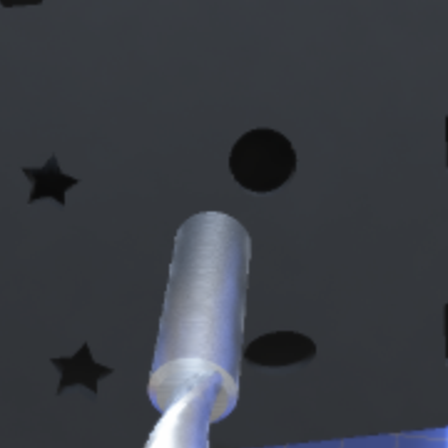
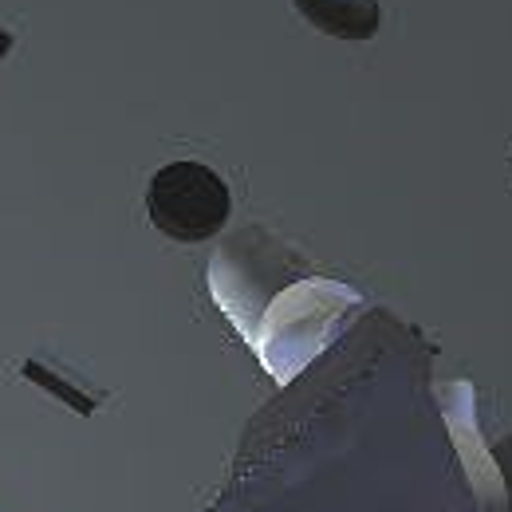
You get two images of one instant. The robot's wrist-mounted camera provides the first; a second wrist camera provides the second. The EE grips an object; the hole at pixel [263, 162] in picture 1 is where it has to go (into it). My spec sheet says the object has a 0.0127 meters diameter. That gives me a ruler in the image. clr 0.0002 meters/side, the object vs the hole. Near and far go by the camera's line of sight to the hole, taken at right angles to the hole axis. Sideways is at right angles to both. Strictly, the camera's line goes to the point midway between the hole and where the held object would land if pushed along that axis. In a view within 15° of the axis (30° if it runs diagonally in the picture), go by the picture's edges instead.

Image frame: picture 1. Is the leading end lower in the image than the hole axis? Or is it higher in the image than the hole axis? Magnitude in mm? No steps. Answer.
9.4 mm lower
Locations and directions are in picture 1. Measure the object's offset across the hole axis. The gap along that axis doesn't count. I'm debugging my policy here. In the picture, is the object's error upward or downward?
Downward
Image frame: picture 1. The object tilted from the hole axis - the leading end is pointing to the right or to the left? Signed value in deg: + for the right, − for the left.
5.3
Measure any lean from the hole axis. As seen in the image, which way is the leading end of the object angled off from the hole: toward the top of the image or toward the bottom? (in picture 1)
top
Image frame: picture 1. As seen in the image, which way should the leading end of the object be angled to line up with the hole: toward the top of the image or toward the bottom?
bottom
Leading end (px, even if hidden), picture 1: [213, 240]
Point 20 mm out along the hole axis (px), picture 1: [269, 178]
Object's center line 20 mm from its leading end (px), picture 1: [204, 310]
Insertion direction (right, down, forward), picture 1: [-0.07, -0.35, 0.94]
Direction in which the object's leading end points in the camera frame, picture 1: [0.03, -0.66, 0.75]
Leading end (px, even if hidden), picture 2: [253, 271]
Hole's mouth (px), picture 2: [188, 202]
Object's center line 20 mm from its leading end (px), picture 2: [281, 300]
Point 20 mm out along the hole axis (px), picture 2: [162, 253]
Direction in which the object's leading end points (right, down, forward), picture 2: [-0.38, -0.13, 0.92]
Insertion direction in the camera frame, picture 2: [-0.07, -0.35, 0.94]
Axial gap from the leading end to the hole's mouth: 26.7 mm
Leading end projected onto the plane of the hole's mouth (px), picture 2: [277, 201]
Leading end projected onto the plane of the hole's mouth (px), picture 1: [211, 212]
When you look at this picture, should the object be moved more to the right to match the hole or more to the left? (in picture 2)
left
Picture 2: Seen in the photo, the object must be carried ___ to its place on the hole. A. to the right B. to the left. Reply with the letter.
B
